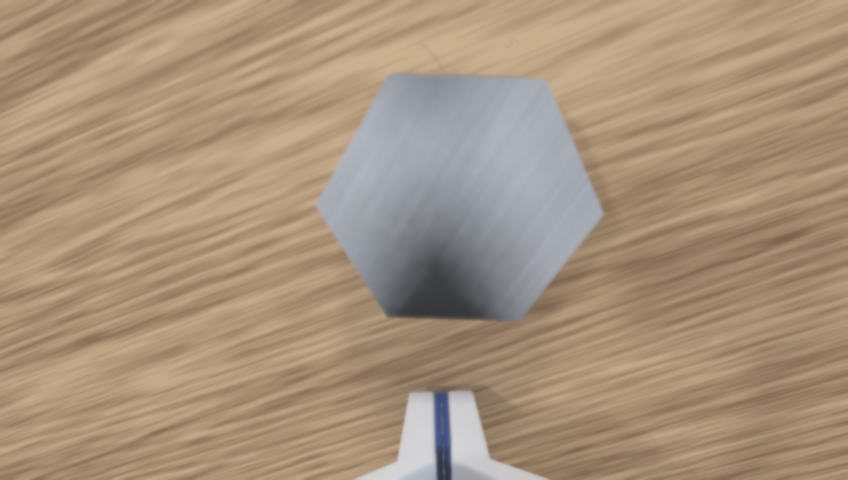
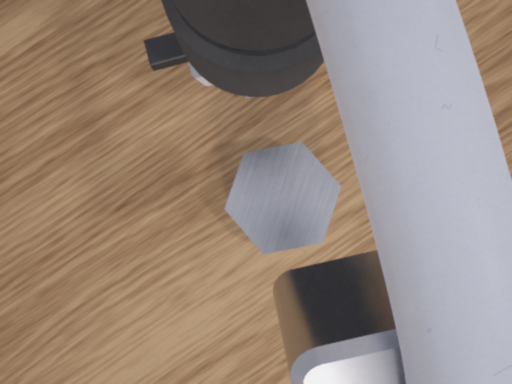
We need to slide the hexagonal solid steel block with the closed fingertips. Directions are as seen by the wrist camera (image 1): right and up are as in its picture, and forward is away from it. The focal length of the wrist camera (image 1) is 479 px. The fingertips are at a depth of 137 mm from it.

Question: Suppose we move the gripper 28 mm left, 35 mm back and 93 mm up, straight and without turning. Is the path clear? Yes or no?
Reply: No
